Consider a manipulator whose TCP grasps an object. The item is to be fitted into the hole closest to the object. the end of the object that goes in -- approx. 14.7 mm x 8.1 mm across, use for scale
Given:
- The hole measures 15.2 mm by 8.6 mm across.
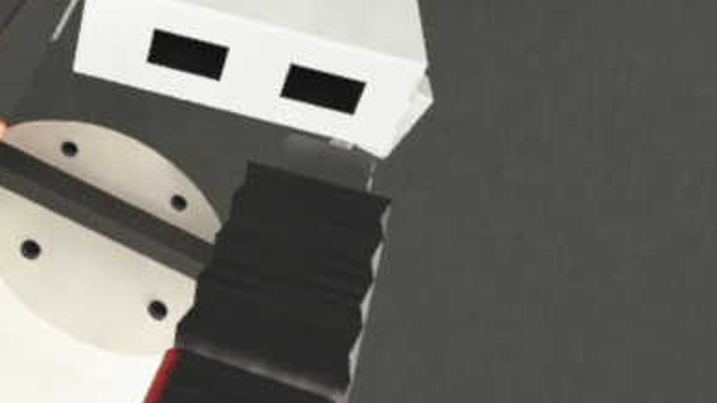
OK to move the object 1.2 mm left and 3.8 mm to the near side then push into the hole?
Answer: Not yet. That move goes the wrong way. Tilt the object's back end 12 degrees right, pivoting on its tip. Turn it 10 degrees clockwise, as seen from its back end. Move the object 1.2 mm left and 3.8 mm to the far side. Then slide it straight in.
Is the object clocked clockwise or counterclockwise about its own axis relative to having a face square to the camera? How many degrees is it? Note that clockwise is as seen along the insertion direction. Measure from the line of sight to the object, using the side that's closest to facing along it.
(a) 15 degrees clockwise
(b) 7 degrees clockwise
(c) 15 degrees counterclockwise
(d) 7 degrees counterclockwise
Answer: d
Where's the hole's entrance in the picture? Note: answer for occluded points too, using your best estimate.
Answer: [322, 89]
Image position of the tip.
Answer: [329, 161]
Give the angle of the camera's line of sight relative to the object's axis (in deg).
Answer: 43 degrees
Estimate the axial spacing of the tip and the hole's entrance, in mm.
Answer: 25.3 mm
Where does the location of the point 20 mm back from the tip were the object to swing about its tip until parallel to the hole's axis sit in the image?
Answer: [329, 250]
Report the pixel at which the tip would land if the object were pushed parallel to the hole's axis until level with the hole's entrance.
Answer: [329, 73]
